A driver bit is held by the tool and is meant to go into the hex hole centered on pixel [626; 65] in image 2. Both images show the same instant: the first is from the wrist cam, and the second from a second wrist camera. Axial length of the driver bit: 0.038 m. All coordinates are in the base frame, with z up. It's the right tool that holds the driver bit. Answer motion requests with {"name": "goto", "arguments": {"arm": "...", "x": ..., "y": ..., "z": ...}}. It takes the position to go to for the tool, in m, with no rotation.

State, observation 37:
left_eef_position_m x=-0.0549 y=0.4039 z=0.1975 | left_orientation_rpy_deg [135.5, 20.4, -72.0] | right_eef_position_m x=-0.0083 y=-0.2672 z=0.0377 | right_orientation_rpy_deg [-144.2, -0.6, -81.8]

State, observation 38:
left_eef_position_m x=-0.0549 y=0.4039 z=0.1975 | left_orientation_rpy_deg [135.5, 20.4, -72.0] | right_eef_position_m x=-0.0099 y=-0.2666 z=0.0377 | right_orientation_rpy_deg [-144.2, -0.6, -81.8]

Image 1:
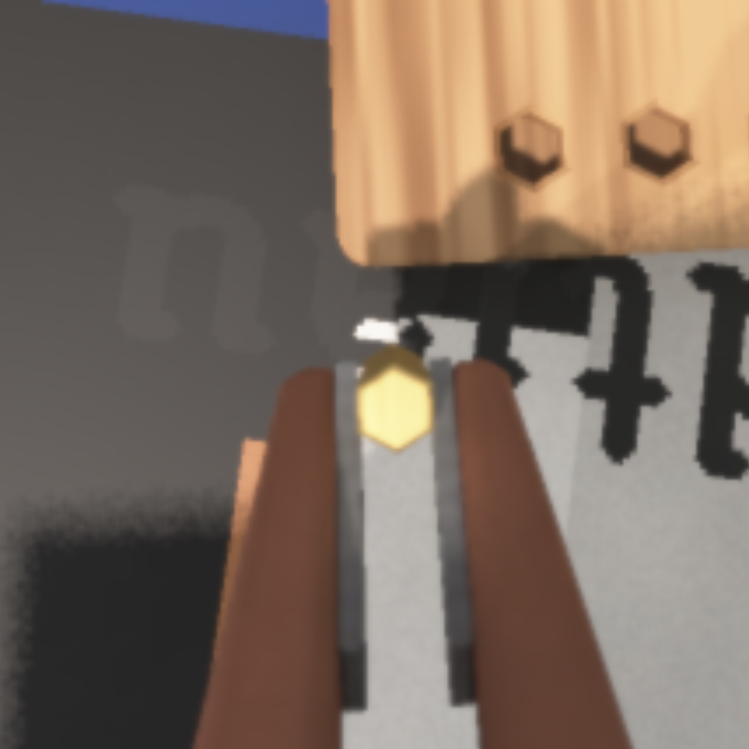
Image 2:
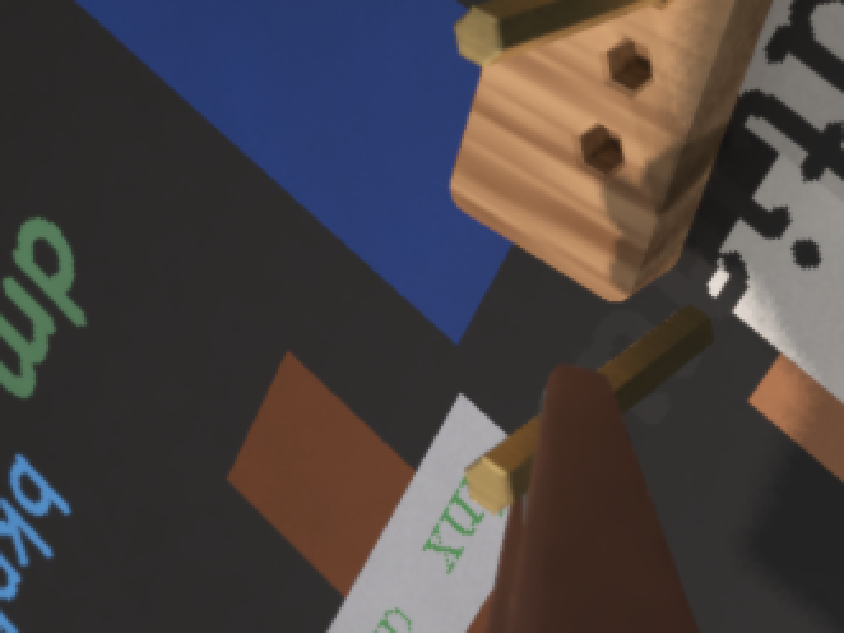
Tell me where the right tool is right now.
x=-0.0099 y=-0.2666 z=0.0377
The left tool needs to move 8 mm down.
{"name": "goto", "arguments": {"arm": "left", "x": -0.0549, "y": 0.4039, "z": 0.1895}}
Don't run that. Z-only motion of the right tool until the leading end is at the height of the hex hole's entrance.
{"name": "goto", "arguments": {"arm": "right", "x": -0.0099, "y": -0.2666, "z": 0.0364}}
